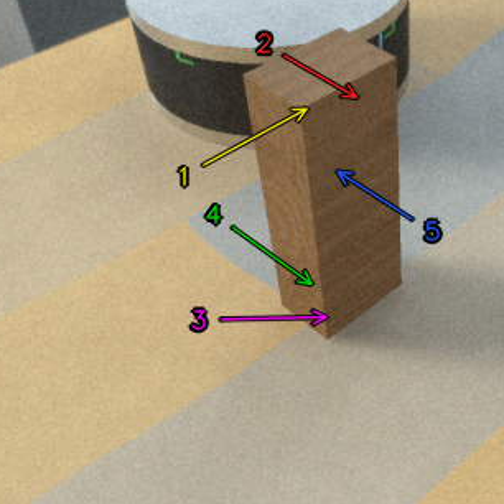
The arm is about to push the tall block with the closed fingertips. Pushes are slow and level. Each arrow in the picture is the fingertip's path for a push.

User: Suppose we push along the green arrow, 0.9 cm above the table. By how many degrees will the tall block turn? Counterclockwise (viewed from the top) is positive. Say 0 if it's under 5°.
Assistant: 36
